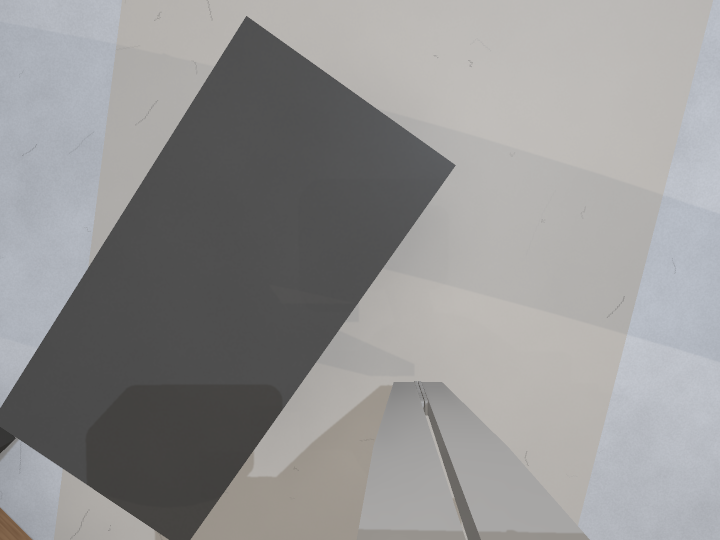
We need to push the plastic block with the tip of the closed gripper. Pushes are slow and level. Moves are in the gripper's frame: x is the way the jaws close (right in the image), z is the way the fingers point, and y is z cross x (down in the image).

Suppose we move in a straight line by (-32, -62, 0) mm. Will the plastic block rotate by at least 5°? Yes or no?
Yes
